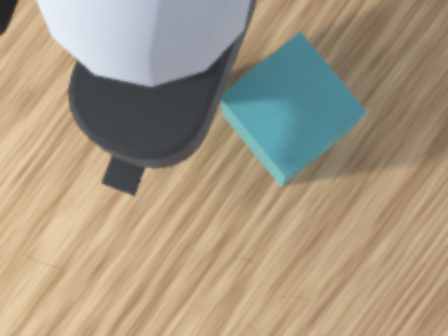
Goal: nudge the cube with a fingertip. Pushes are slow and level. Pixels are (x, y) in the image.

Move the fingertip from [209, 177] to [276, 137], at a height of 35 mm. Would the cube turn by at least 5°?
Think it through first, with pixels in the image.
In the image, it goes mostly right.
The center of mass is at [290, 113].
The push's line passes below the center of mass.
Pushing right, below the center of mass, turns it counterclockwise.
Answer: Yes.
